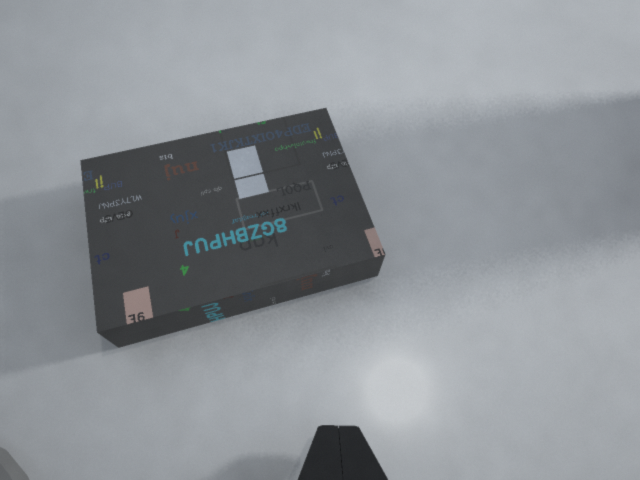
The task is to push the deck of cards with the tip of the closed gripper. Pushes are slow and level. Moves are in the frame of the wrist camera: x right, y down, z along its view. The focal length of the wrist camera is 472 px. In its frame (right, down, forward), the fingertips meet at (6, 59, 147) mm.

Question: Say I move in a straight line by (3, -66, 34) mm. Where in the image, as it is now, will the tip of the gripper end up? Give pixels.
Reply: (341, 221)

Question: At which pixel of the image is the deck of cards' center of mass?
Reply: (230, 218)

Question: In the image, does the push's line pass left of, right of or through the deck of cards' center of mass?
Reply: Right of it

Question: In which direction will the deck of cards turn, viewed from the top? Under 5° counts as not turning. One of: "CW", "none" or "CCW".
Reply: CCW
